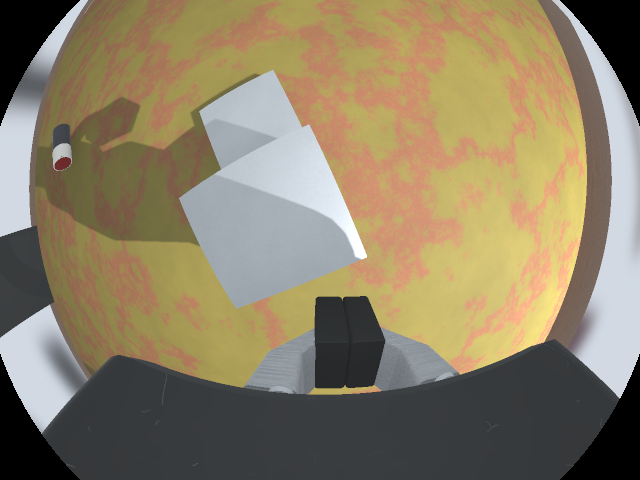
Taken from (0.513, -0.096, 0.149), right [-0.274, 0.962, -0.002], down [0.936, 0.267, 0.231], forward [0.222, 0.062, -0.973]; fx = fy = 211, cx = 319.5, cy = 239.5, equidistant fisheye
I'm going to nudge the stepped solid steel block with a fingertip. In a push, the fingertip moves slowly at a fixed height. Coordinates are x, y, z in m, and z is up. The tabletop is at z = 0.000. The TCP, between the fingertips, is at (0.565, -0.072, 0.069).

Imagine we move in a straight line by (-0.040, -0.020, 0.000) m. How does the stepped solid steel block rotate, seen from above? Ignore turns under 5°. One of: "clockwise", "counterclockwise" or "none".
counterclockwise

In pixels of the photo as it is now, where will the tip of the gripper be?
(323, 221)

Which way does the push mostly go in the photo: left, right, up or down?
up
